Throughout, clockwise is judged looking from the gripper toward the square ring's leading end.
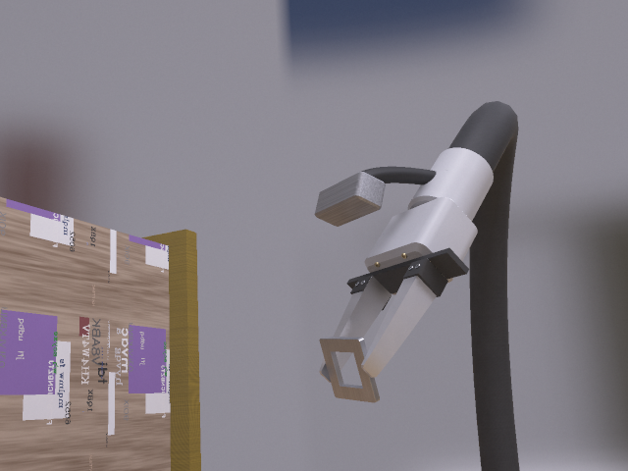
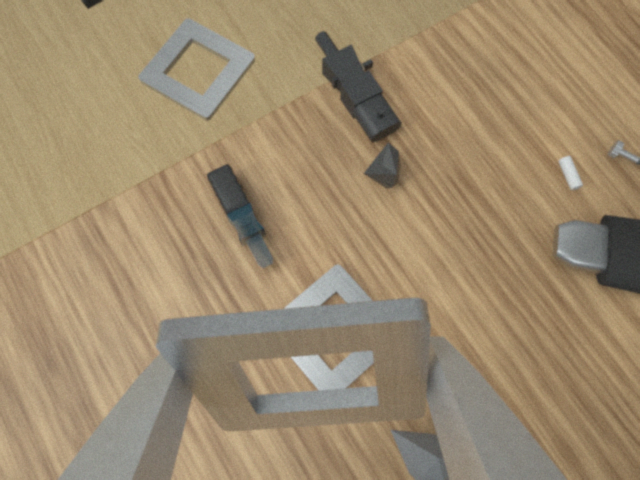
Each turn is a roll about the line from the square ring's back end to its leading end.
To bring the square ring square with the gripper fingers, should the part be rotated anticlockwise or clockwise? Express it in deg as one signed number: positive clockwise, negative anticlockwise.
+8
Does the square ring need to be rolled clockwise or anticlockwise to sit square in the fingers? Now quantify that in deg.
8 deg clockwise
